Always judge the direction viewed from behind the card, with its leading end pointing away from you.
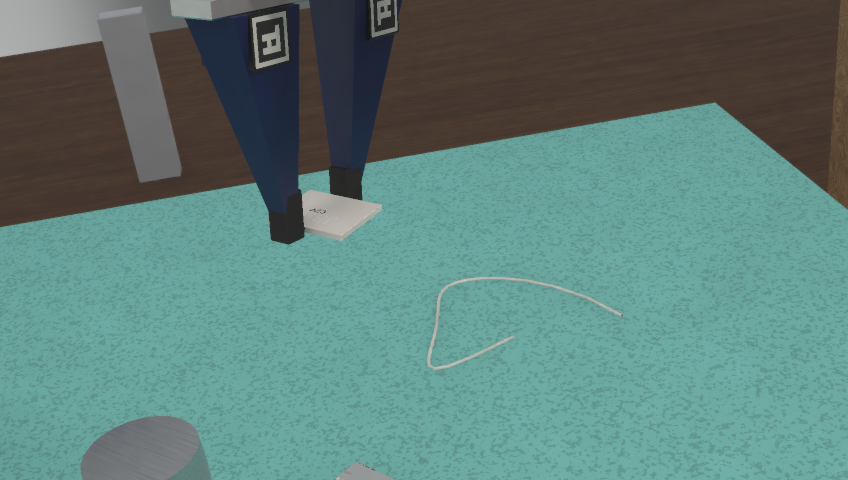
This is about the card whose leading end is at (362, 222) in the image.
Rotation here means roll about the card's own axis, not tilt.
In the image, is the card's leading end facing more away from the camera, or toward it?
Toward
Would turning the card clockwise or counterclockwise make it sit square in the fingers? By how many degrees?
Counterclockwise, 9°
